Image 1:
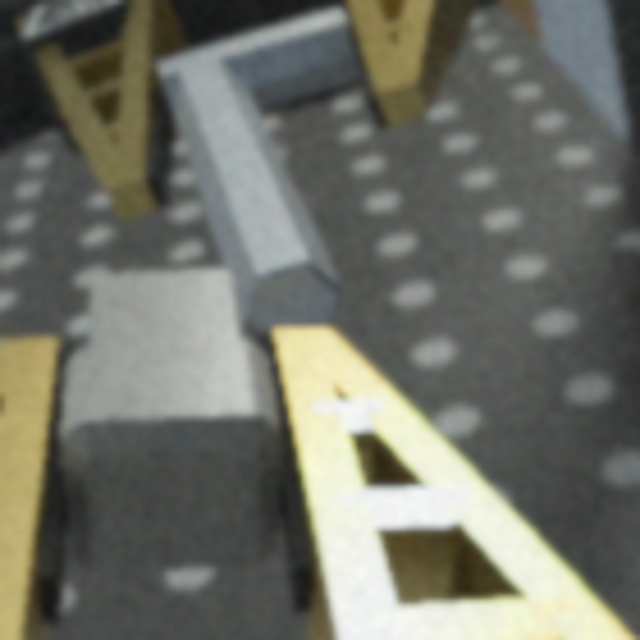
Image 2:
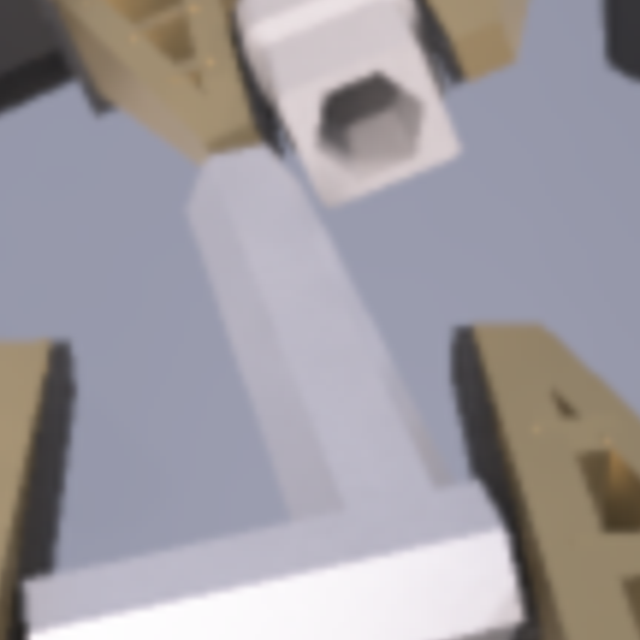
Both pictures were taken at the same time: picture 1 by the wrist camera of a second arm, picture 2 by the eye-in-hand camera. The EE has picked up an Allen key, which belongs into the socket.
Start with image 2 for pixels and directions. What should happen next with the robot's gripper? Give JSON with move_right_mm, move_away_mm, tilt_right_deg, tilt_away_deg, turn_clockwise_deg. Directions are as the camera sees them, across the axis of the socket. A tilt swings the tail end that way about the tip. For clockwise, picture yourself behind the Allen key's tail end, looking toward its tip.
{"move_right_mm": 11.2, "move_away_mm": -1.7, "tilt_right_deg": -5, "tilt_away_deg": 1, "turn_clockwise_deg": -14}
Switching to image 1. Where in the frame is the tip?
(294, 308)
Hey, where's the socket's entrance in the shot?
(165, 327)
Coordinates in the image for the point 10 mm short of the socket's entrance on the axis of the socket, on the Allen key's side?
(163, 271)
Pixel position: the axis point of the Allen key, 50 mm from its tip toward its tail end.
(209, 100)
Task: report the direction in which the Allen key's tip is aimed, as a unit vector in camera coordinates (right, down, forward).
[0.10, 0.57, -0.82]
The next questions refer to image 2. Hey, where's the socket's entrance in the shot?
(369, 126)
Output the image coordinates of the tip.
(242, 195)
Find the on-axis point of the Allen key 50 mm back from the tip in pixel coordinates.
(390, 541)
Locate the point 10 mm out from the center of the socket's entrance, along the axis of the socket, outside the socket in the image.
(388, 176)
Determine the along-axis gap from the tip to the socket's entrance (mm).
2.7 mm
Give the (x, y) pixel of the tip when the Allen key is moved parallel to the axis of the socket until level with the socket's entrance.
(240, 181)
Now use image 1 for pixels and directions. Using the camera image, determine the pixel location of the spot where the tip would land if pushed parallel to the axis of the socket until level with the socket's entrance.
(297, 323)
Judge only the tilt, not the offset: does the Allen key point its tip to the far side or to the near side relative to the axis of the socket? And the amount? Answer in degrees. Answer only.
far side, 1 deg
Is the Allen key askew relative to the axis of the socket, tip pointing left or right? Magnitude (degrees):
right, 5 deg
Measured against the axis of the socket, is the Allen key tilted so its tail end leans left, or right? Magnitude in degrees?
left, 5 deg
